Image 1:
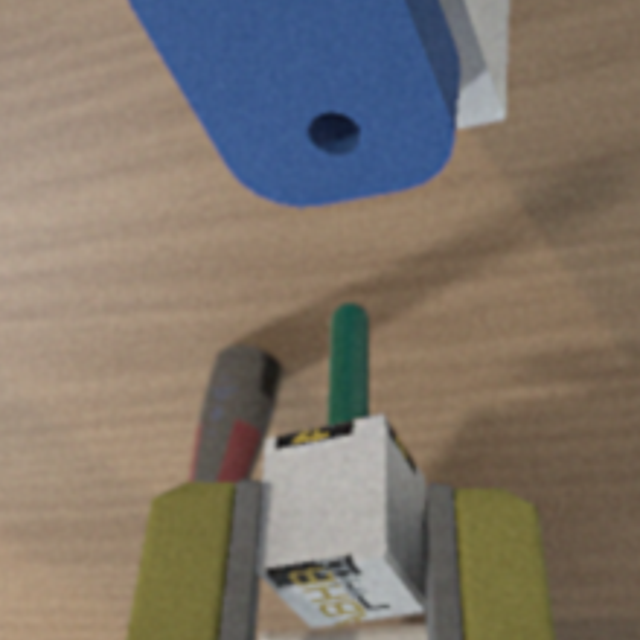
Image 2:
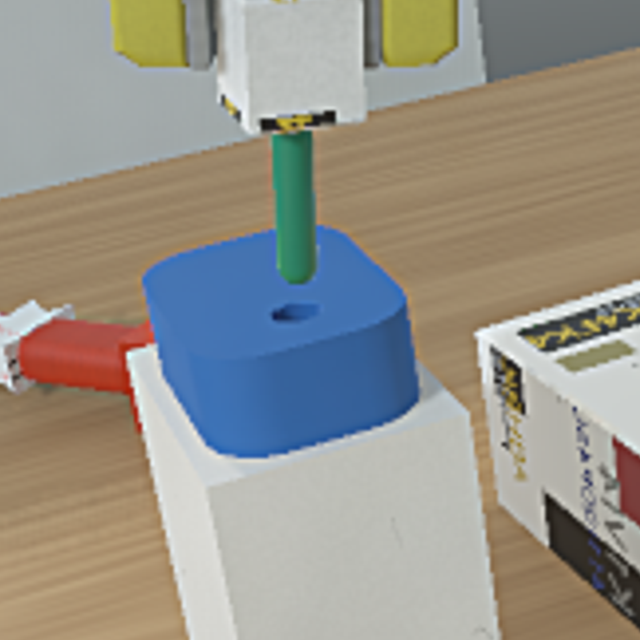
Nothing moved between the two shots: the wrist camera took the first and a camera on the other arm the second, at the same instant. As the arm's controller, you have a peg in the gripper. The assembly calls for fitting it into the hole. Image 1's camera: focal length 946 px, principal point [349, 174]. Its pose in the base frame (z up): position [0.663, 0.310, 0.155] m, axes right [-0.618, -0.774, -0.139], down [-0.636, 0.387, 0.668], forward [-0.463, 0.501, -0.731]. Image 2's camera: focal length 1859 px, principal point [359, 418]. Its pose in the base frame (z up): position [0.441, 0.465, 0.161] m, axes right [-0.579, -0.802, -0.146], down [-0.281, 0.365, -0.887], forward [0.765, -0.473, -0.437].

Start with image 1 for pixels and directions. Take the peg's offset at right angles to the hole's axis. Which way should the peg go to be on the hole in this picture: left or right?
left

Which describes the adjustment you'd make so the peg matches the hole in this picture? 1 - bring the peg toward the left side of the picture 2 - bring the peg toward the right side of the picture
1

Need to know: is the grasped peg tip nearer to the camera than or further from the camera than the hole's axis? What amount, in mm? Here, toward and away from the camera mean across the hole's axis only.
16 mm further

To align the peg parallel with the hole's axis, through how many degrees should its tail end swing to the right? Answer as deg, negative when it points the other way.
-7
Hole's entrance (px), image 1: [334, 134]
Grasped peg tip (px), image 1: [350, 306]
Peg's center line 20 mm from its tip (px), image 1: [347, 464]
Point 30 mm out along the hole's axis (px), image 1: [283, 353]
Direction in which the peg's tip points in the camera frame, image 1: [0.02, -0.68, 0.74]
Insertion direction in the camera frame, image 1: [0.14, -0.67, 0.73]
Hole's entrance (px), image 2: [296, 311]
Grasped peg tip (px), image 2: [298, 283]
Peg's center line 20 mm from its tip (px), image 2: [290, 104]
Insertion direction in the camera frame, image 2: [0.15, 0.89, 0.44]
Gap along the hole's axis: 10 mm
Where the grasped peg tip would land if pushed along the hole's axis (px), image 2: [313, 368]
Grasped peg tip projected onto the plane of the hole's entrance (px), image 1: [362, 242]

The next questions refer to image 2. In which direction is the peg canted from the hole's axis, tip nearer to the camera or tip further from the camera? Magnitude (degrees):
1 degree further

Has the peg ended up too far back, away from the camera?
No

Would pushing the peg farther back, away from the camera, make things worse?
No
